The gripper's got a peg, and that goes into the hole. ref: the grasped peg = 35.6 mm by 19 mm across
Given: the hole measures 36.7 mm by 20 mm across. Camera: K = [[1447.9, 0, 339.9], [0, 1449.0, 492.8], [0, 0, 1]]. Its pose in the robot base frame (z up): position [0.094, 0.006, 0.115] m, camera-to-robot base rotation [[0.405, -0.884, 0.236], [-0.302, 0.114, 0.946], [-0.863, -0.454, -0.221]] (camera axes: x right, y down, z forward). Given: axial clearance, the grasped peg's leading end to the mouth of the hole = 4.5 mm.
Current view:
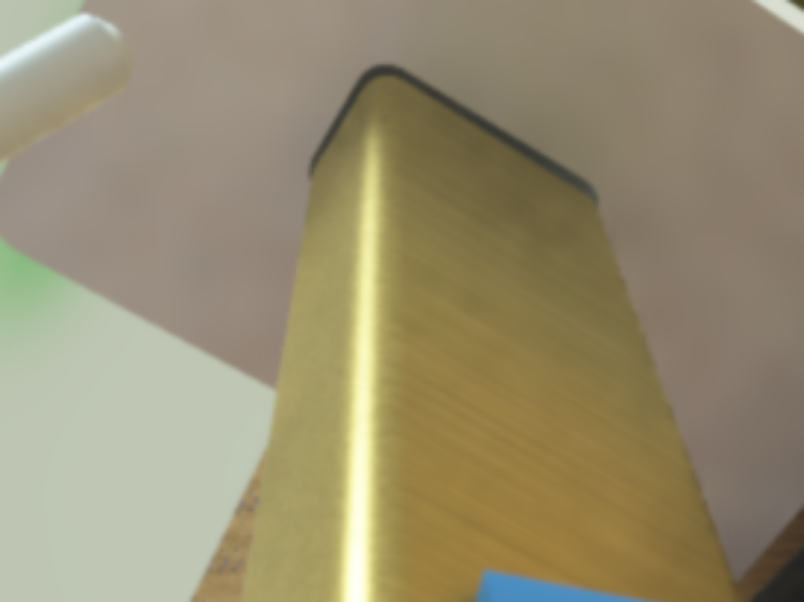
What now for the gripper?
It's lined up and straight, so push it straight in.
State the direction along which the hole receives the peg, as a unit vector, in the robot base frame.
[0.66, 0.75, 0.00]
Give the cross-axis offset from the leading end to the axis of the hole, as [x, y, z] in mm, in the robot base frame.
[-0.1, 0.1, 0.1]
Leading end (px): (455, 200)
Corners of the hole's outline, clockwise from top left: (374, 51), (611, 195), (526, 316), (296, 183)
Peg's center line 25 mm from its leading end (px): (463, 270)
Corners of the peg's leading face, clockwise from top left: (378, 64), (610, 209), (527, 324), (301, 190)
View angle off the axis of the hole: 17.9°
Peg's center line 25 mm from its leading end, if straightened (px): (462, 269)
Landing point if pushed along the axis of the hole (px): (454, 189)
